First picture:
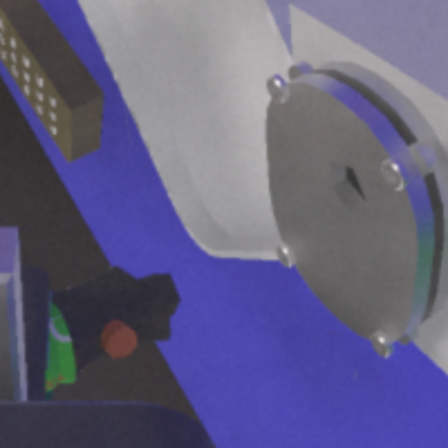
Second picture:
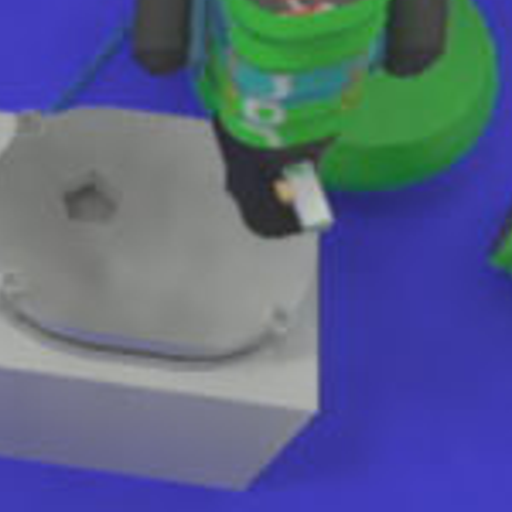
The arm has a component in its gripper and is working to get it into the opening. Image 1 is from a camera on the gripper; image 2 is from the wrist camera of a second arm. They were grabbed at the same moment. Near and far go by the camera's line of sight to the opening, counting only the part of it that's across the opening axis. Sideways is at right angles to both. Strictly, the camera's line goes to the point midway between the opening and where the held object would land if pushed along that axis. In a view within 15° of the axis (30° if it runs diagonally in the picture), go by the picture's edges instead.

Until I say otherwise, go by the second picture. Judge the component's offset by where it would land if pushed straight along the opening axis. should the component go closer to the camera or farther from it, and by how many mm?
farther from the camera, 8 mm
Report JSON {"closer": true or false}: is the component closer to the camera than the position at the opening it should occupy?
{"closer": true}
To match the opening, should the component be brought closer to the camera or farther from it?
Farther
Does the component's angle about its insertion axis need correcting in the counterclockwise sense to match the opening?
No.
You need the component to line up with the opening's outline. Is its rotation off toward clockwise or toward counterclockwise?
It's off toward counterclockwise.
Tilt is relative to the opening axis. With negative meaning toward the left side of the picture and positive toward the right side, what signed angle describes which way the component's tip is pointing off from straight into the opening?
+11°
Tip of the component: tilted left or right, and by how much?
Right by 11°
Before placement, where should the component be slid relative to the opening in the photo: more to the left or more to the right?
It should be slid more to the left.
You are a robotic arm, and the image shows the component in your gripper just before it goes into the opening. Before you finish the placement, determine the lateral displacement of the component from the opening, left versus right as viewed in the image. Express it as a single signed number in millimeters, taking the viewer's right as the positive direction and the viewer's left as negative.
+20 mm
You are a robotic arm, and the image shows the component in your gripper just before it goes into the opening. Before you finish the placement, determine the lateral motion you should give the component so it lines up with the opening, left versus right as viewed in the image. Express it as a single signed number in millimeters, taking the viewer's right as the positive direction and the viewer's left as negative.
-20 mm
